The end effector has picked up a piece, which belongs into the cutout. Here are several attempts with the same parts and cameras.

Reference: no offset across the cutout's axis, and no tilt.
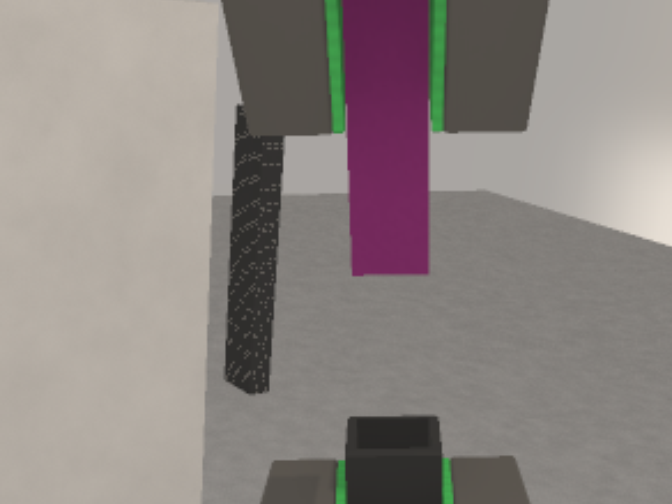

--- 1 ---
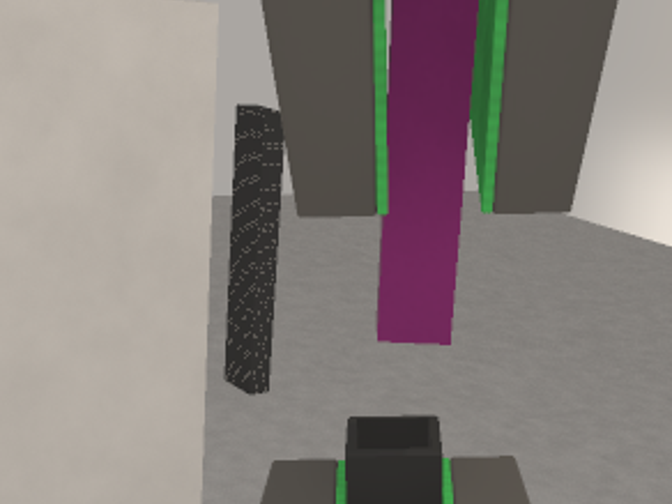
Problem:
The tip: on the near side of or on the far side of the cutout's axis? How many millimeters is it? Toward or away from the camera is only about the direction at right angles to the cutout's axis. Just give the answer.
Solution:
2.5 mm to the far side

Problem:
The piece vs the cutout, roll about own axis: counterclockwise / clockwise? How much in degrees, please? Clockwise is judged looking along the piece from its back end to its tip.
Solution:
1° counterclockwise

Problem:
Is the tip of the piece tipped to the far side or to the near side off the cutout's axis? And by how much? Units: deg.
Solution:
0°
